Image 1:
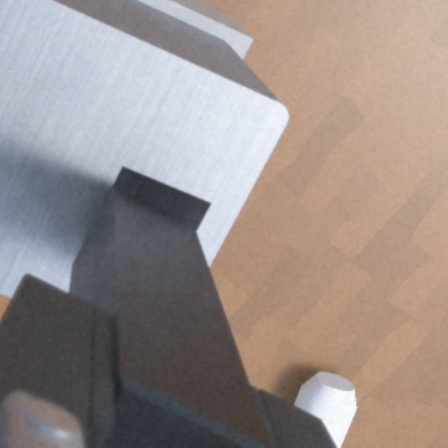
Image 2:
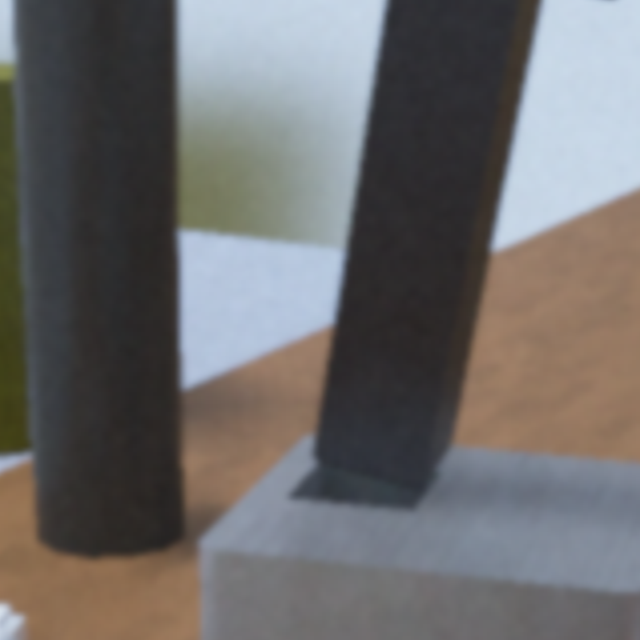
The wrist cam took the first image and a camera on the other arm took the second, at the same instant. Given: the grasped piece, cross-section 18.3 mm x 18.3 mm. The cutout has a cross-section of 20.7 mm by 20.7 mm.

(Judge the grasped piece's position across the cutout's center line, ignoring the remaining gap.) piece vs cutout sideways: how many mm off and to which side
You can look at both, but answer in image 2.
2.7 mm, right
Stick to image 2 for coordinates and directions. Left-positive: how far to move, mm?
2.7 mm
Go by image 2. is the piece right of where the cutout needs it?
yes
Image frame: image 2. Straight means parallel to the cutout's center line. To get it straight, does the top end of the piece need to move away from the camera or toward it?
Away
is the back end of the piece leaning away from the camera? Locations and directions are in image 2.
no
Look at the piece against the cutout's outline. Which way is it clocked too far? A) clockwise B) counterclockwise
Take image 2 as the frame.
A
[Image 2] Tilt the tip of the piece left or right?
Right
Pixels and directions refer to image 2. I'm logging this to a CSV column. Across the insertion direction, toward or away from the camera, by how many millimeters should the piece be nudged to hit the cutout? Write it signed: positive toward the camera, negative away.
2.2
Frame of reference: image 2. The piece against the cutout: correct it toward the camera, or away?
toward the camera
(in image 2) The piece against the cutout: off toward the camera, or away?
away
